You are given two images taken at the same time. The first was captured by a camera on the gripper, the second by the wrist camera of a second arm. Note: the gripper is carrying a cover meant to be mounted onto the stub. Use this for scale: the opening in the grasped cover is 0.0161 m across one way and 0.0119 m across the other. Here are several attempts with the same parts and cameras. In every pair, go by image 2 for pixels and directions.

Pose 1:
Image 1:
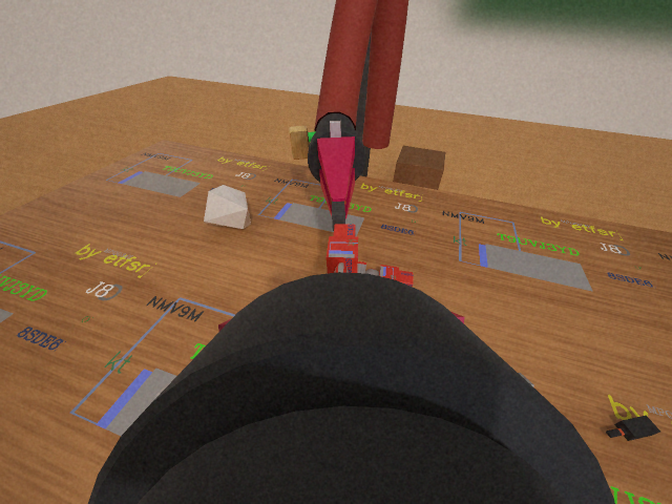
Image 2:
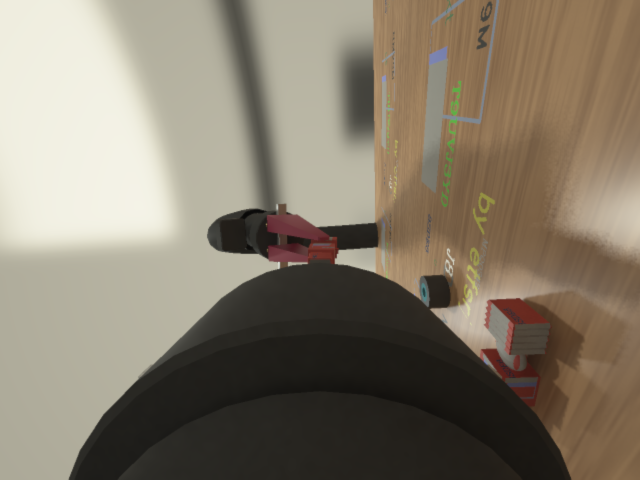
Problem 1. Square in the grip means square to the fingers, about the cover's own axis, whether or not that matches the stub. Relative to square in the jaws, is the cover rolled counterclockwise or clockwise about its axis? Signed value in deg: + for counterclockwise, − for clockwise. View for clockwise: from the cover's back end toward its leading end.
+0.2
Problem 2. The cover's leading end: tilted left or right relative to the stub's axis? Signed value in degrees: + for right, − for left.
-4.3
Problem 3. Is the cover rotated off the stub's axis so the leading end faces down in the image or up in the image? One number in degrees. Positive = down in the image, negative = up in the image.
+5.4
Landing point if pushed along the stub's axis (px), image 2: (319, 272)

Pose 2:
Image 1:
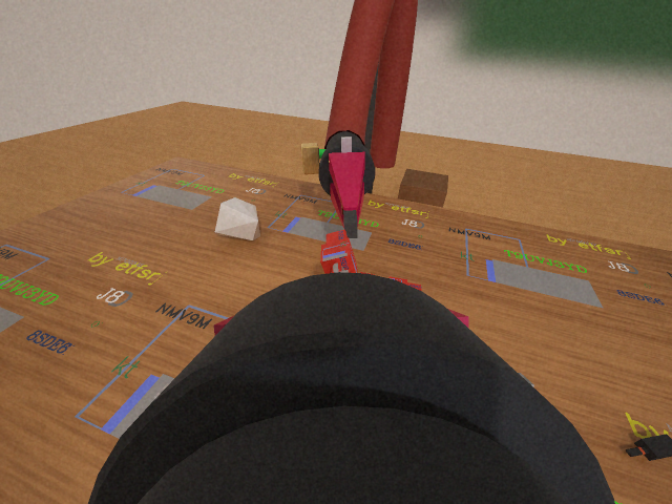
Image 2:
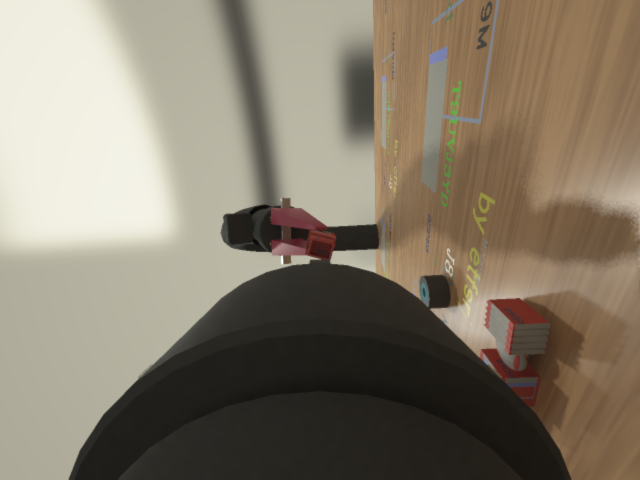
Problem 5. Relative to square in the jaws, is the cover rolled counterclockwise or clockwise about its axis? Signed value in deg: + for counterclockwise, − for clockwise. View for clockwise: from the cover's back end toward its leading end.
+14.2
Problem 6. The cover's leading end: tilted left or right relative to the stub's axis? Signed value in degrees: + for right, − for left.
-0.2
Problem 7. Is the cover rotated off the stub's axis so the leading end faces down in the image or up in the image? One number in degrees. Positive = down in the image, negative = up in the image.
-0.8
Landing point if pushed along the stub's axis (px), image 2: (320, 253)
